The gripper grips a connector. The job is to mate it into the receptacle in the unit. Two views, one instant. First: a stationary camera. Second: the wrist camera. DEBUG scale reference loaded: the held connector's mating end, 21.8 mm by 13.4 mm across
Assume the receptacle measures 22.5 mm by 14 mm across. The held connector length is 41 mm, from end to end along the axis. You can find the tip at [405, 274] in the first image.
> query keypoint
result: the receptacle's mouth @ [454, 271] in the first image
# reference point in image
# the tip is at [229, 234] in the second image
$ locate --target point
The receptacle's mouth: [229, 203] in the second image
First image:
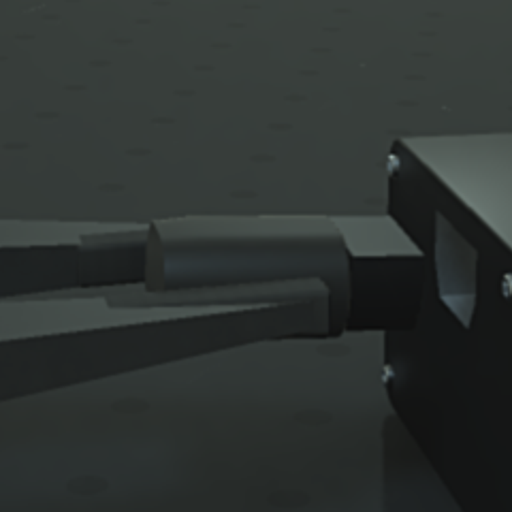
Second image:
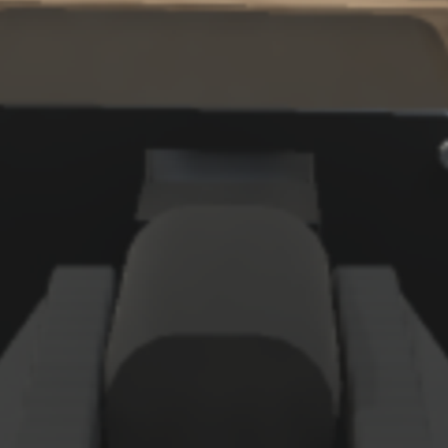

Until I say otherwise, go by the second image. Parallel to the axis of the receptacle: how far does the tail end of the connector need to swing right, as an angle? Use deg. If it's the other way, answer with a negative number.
1

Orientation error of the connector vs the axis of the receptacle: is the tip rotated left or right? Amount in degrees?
right, 1°

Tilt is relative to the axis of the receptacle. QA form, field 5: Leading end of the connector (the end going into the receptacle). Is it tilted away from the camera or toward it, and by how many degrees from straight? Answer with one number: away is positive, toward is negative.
2°

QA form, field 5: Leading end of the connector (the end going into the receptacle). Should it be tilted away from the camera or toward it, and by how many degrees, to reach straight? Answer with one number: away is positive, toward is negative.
-2°

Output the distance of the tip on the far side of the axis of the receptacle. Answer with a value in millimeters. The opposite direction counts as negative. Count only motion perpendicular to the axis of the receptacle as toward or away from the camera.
0.1

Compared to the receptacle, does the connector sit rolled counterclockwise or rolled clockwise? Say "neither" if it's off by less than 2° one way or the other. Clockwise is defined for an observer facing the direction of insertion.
neither

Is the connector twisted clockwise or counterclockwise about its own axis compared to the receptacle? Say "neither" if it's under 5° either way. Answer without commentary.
neither
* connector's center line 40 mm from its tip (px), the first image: [163, 278]
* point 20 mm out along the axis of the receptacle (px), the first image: [337, 278]
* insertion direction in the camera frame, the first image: [0.97, 0.00, 0.24]
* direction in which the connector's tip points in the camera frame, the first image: [0.97, 0.04, 0.23]
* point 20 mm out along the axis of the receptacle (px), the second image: [228, 279]
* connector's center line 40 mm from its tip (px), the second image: [220, 410]
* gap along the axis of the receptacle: 8.5 mm
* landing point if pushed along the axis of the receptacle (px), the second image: [230, 204]
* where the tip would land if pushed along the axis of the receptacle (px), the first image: [454, 271]

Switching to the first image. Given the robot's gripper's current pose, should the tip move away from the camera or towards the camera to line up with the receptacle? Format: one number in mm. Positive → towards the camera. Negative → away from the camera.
-0.1
